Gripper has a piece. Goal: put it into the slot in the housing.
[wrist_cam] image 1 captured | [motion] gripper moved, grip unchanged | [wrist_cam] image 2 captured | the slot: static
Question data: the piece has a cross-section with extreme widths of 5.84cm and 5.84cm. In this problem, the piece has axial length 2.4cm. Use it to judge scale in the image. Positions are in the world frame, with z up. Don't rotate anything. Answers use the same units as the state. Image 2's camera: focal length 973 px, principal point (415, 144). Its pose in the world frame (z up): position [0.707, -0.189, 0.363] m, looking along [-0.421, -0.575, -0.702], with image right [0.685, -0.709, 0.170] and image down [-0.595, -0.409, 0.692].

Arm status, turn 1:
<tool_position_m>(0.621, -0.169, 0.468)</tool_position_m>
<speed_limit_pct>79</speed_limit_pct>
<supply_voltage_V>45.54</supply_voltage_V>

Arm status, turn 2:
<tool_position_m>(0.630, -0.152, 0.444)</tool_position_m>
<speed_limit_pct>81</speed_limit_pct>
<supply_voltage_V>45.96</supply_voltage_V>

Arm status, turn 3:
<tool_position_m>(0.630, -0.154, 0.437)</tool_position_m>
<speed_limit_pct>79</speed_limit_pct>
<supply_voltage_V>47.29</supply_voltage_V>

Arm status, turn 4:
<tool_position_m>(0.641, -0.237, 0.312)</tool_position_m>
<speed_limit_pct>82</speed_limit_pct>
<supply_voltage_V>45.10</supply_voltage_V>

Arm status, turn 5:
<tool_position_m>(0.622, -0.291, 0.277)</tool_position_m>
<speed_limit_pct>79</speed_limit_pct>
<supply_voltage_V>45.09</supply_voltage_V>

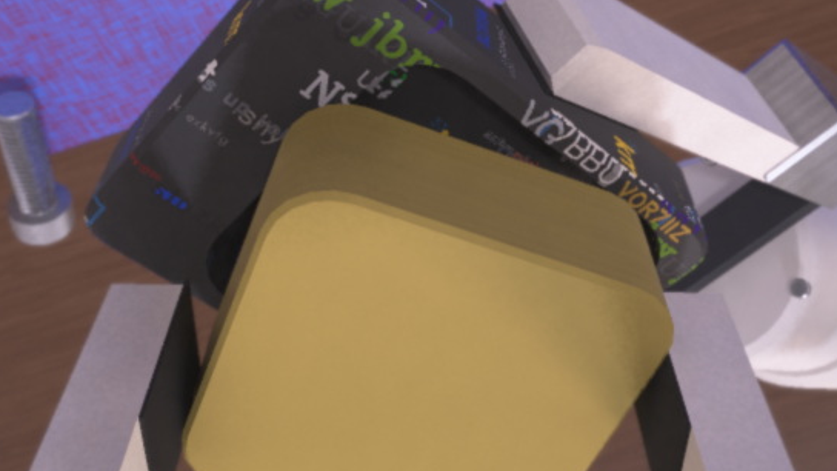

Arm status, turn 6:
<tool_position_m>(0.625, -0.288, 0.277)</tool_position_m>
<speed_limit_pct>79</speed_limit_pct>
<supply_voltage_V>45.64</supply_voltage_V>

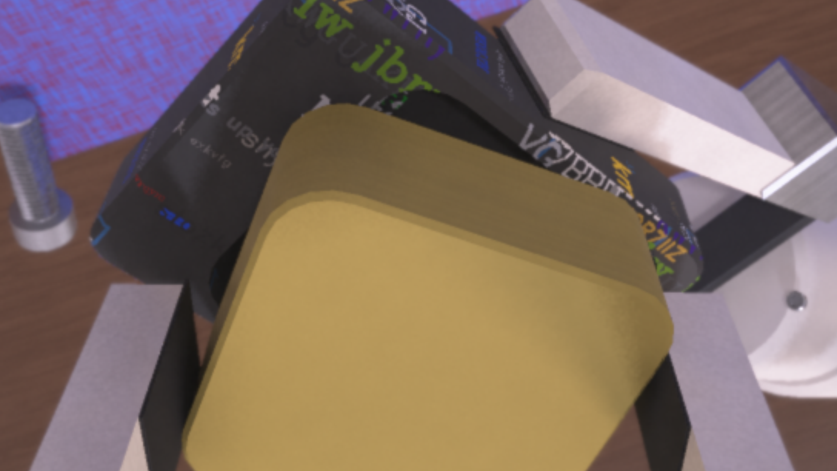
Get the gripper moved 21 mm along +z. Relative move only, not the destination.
(0.000, 0.000, 0.021)

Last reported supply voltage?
45.64 V
